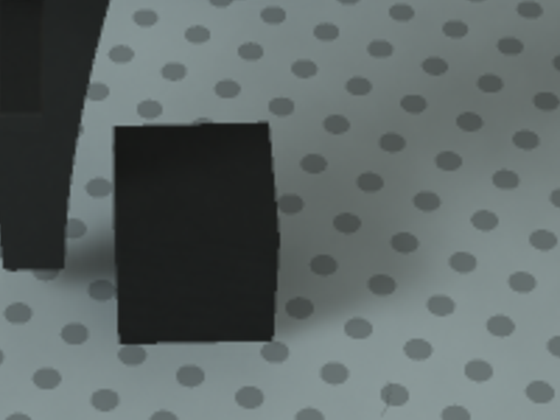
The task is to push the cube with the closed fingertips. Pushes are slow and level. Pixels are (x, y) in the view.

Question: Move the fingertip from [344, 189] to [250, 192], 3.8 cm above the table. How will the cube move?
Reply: It slides along with almost no turn.

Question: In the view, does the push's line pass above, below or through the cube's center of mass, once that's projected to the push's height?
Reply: Through it
